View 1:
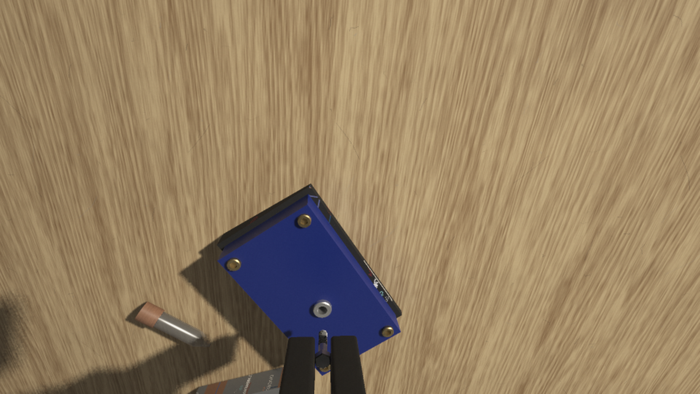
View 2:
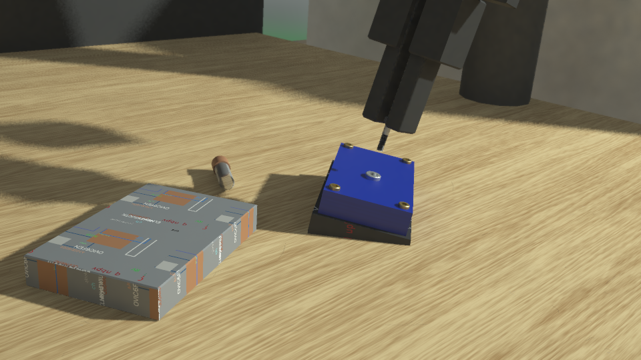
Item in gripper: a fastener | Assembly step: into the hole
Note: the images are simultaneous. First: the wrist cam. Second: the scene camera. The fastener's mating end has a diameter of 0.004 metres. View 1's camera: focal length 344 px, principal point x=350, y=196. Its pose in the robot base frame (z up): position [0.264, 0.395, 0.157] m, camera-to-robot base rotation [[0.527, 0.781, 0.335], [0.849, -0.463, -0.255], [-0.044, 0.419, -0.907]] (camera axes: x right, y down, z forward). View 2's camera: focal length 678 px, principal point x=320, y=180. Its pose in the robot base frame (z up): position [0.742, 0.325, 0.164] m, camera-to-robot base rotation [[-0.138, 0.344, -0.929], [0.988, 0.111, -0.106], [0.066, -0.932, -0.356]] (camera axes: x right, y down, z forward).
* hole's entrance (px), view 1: x=322, y=310
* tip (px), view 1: x=322, y=333
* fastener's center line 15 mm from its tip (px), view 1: x=322, y=353
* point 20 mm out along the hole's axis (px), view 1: x=322, y=339
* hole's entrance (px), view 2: x=373, y=174
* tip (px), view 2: x=379, y=150
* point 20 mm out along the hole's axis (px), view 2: x=381, y=143
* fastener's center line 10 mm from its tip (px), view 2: x=385, y=134
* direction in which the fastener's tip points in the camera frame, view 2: [-0.32, 0.92, 0.22]
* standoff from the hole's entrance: 15.7 mm
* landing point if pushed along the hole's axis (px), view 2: x=372, y=174
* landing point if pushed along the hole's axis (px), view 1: x=322, y=311

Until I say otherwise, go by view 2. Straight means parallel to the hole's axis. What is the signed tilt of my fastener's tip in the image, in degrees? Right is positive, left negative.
-5°

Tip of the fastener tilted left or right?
Left

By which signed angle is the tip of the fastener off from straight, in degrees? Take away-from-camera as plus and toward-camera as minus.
-9°

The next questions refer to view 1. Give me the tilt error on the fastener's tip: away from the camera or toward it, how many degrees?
Away from the camera, 10°

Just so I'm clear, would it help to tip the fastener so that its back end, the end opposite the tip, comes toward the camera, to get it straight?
No
